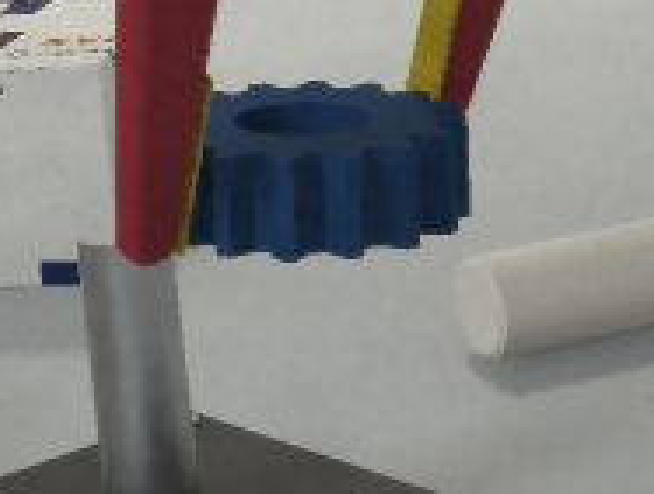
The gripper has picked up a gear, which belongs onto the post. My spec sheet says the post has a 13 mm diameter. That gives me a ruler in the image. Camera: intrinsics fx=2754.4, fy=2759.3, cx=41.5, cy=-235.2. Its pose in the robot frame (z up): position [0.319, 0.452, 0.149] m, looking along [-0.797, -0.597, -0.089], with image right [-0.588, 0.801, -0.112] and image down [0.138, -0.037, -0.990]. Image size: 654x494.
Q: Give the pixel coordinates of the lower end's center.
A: (305, 214)

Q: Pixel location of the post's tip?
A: (123, 232)

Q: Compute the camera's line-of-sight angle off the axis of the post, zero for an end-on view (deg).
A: 75 deg

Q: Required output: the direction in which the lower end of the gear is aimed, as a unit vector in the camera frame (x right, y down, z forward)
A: [0.05, 0.99, 0.11]

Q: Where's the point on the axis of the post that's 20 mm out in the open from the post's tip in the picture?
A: (106, 86)

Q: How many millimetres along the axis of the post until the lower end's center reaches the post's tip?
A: 8 mm

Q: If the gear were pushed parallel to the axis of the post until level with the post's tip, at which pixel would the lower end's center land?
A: (312, 281)

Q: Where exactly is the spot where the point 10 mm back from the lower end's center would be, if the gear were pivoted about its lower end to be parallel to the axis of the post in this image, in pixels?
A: (296, 133)

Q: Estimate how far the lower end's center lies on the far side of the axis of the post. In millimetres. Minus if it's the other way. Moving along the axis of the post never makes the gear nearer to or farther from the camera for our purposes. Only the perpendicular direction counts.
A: -32

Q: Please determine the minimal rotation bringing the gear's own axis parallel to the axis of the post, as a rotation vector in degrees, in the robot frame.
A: [4, 1, 0]

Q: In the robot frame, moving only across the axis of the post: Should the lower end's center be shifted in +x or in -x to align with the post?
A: -x

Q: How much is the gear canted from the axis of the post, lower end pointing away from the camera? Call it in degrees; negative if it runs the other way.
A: 1

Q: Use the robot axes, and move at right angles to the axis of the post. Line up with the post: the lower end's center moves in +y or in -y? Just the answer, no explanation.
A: -y

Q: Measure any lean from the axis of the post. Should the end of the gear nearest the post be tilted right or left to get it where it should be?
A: right

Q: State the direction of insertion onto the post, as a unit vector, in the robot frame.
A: [0.00, 0.00, -1.00]

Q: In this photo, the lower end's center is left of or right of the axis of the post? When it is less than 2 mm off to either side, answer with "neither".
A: Right

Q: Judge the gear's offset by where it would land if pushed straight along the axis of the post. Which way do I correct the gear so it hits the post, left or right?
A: left

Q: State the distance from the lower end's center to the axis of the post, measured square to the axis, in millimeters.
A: 40 mm
